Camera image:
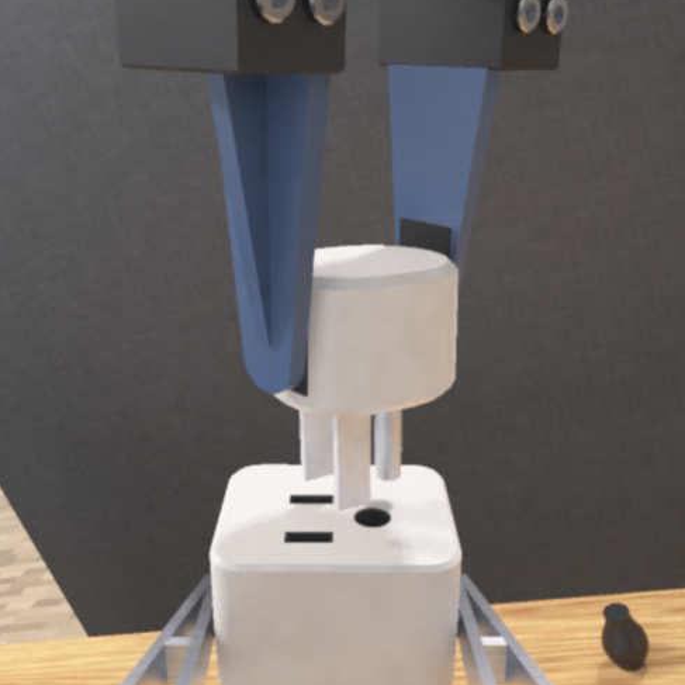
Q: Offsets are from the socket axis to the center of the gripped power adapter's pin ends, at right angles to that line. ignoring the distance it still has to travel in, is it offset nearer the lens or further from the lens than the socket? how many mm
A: further from the lens, 4.7 mm
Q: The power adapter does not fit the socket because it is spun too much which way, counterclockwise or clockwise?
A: counterclockwise
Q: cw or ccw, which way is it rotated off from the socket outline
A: ccw
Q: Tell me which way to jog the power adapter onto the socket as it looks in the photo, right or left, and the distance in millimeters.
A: Left, 3.7 millimeters
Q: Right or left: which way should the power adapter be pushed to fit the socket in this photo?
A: It should be pushed to the left.
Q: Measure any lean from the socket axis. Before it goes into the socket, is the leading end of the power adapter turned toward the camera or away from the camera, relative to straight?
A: toward
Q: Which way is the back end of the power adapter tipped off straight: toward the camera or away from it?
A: The back end is tipped away from the camera.
